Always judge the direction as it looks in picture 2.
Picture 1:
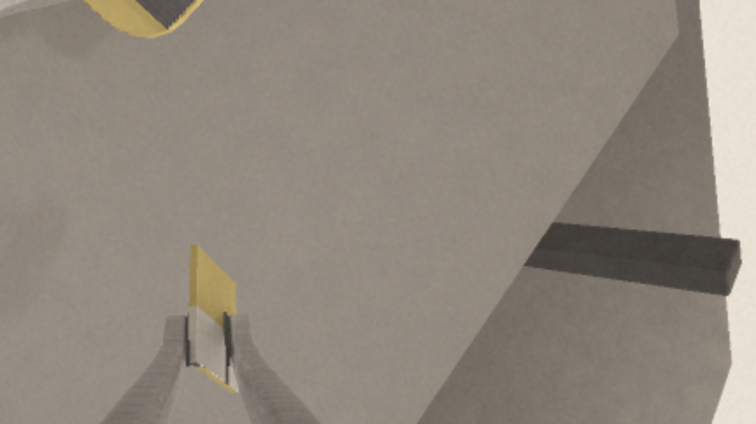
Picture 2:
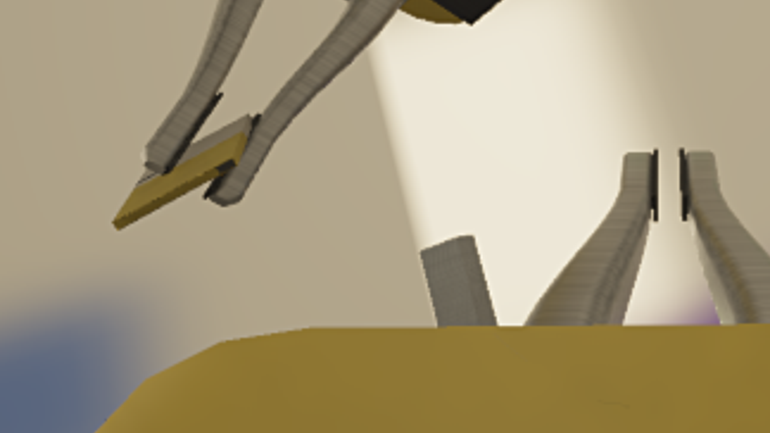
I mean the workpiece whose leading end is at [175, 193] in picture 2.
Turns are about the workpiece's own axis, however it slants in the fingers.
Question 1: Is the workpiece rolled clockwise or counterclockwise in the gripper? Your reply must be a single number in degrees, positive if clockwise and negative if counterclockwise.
27
